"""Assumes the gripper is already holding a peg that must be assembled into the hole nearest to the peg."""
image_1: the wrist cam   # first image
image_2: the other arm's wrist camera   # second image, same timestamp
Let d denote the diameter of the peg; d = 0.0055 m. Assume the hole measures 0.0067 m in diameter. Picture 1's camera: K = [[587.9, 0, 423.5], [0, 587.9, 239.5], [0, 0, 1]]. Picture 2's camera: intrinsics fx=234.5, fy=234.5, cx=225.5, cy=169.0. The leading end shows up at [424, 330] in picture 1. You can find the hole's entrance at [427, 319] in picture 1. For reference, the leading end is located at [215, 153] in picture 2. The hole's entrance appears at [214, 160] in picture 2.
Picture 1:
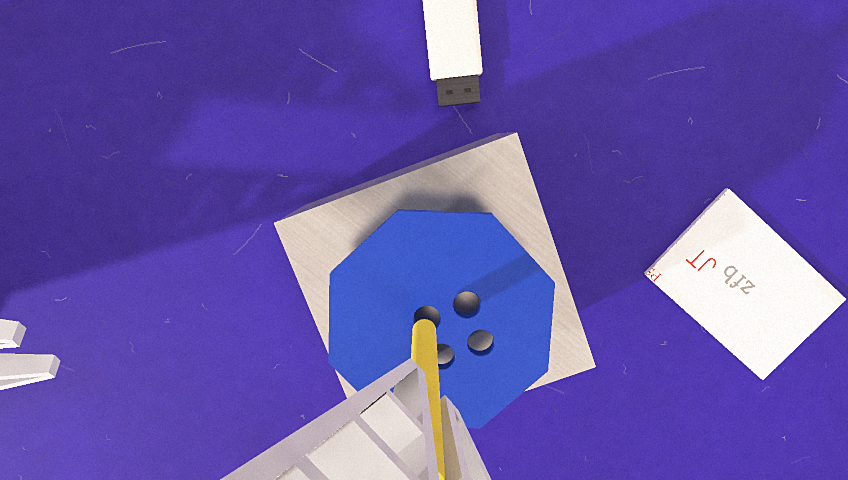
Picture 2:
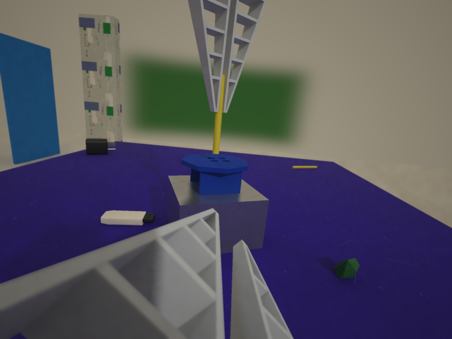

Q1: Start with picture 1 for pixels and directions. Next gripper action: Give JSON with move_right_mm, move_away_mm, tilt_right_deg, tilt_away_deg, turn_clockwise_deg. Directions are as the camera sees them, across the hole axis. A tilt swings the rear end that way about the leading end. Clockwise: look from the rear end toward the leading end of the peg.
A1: {"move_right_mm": 0.7, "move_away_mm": -0.6, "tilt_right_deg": 0, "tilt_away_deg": 0, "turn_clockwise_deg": 0}
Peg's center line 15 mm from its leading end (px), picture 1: [424, 353]
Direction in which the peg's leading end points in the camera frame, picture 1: [0.00, -0.17, 0.99]
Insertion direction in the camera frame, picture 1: [0.00, -0.17, 0.98]
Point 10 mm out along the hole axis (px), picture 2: [215, 149]
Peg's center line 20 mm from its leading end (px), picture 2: [217, 129]
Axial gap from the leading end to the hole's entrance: 6.7 mm
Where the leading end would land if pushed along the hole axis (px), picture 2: [215, 161]
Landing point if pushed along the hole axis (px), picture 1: [424, 321]
